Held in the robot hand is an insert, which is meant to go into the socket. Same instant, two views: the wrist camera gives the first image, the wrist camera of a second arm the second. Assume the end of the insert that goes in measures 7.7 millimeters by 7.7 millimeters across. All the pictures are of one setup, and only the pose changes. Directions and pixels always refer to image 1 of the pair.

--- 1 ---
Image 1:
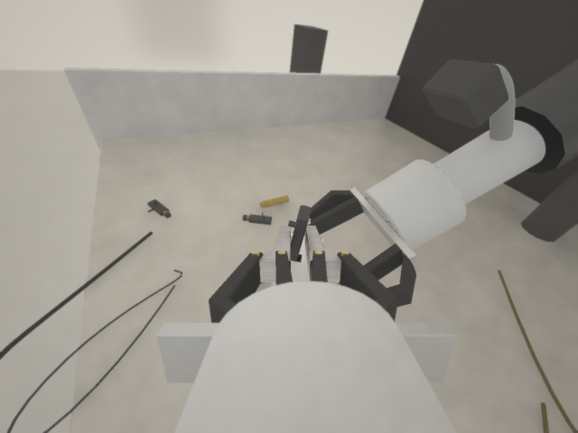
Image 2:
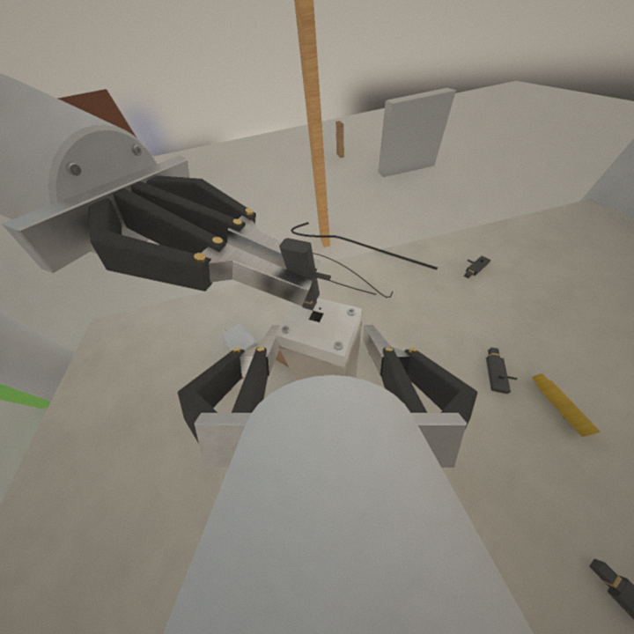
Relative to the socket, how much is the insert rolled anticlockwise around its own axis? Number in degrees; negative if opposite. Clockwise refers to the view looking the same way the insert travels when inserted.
-3
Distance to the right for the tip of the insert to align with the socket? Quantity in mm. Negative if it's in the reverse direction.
3.4
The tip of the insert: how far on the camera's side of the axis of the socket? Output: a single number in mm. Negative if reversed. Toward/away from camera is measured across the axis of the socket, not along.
5.4
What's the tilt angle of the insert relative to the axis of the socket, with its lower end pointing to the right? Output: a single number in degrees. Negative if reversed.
-2

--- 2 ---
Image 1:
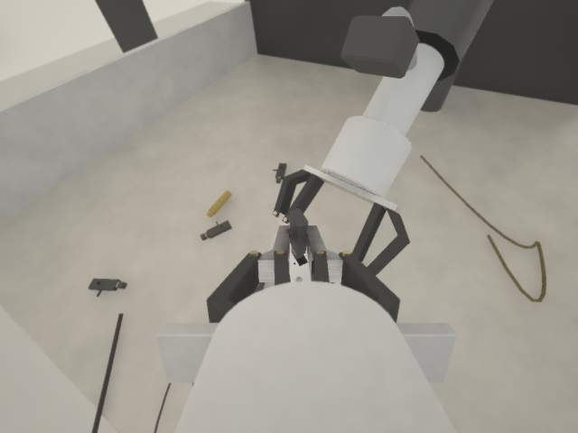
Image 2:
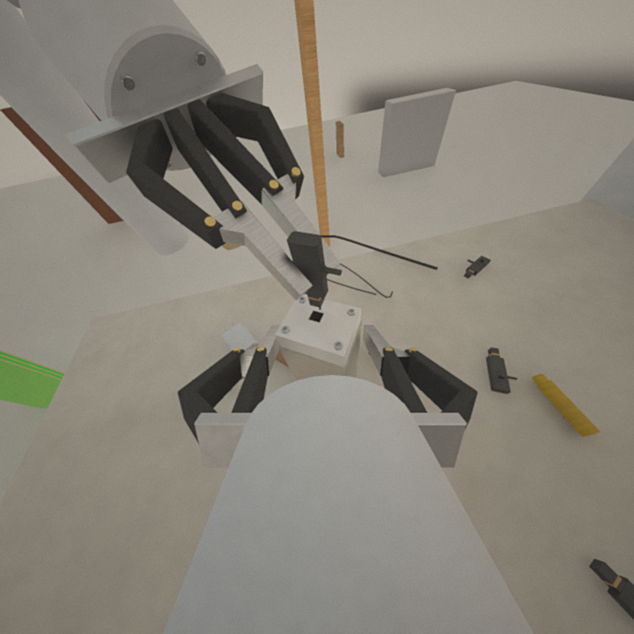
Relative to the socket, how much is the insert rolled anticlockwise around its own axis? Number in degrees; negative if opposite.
0
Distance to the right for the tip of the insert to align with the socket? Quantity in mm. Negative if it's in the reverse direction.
3.3
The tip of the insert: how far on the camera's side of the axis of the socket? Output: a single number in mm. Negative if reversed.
0.3
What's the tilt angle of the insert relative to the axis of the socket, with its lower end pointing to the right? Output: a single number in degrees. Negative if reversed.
-3
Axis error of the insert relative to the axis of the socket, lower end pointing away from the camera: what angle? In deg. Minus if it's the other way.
-2

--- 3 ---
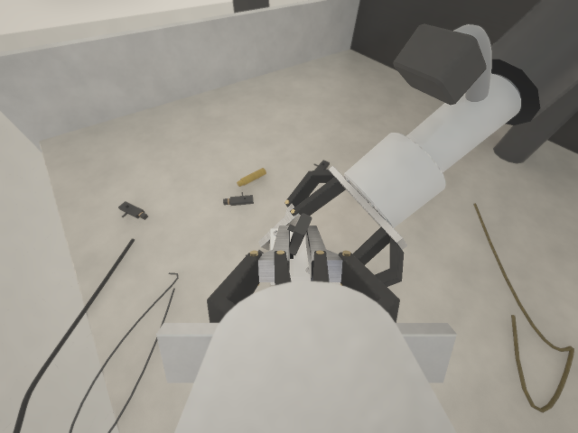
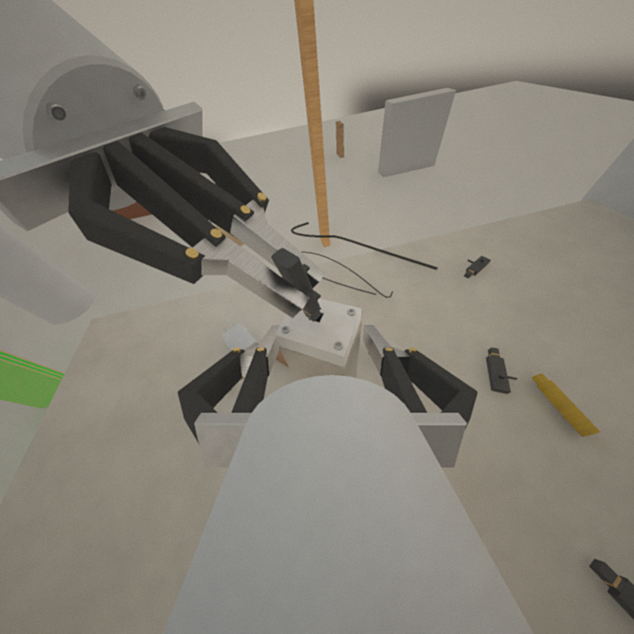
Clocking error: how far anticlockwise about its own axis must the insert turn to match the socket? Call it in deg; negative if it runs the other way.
25
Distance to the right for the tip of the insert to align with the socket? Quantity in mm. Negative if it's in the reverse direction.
-3.7
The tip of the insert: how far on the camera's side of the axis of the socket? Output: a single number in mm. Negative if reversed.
-0.9
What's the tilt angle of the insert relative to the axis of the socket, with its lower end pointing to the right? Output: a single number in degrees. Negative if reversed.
-6
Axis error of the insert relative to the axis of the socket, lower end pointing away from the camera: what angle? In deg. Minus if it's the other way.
7

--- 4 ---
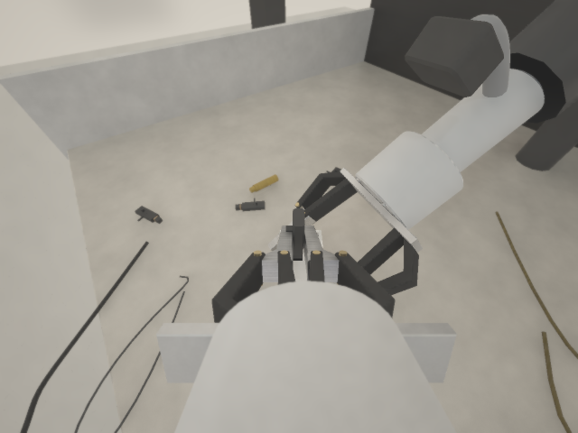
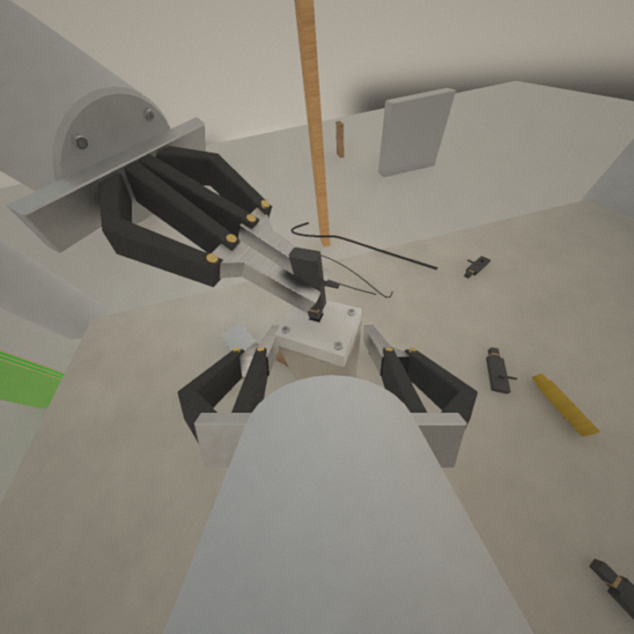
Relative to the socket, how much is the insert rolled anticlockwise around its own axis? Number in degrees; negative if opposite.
0
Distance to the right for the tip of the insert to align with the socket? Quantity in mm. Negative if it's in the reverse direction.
0.0
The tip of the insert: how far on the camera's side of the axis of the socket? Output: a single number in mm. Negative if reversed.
0.0
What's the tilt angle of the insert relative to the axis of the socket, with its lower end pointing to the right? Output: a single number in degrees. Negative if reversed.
0
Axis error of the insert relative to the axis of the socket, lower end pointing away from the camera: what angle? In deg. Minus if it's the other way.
0

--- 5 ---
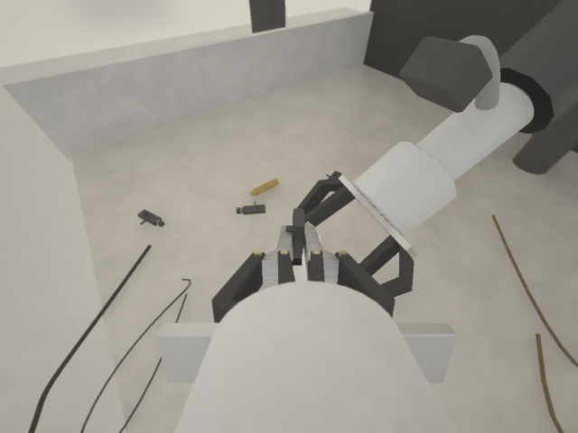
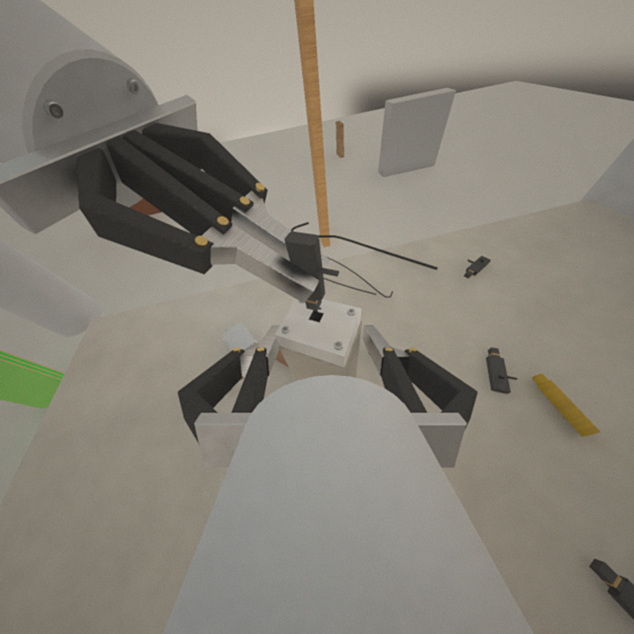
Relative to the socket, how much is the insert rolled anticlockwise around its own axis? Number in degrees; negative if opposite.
0
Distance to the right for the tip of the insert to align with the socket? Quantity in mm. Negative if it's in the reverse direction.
0.0
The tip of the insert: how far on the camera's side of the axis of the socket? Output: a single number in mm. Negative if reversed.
0.0
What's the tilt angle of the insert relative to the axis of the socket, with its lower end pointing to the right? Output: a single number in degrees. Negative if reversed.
0
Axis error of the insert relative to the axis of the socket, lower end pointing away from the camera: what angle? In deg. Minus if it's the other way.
0

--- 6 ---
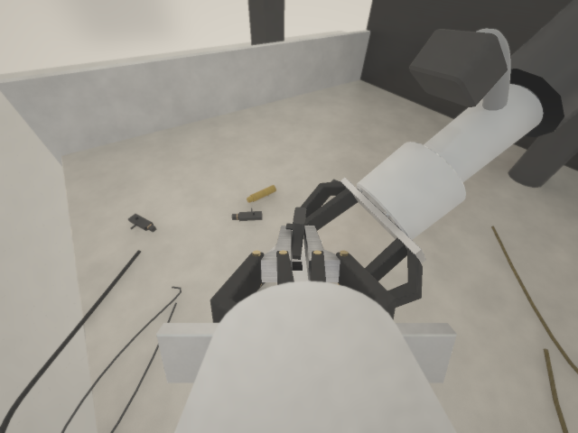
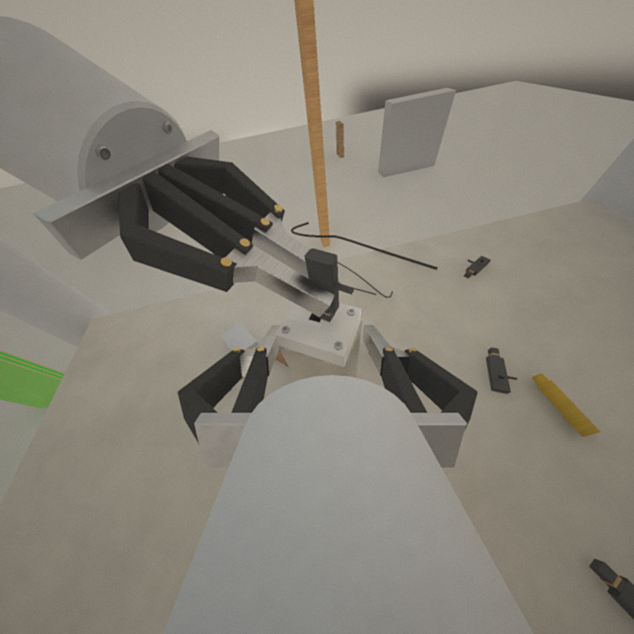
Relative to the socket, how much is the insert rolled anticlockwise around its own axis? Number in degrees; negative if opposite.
-7
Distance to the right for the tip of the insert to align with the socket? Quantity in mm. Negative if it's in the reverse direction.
1.3
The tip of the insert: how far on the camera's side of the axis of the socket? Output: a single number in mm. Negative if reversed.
-8.3
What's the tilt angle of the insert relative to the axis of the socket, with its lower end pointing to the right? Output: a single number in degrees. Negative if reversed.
0
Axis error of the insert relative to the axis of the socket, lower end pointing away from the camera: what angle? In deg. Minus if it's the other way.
0
